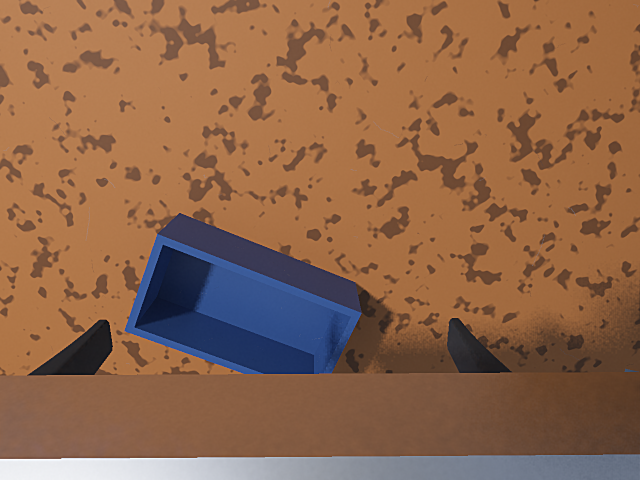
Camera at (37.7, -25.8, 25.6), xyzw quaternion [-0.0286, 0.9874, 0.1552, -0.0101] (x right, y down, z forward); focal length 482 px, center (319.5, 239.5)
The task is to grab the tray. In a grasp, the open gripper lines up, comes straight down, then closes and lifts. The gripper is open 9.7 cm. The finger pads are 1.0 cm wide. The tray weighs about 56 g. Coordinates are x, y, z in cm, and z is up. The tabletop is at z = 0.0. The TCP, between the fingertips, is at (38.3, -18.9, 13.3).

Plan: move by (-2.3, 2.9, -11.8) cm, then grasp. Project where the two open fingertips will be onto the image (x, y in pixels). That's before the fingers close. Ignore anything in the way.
(246, 275) and (425, 275)

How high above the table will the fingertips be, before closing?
1.4 cm

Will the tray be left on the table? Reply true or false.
false
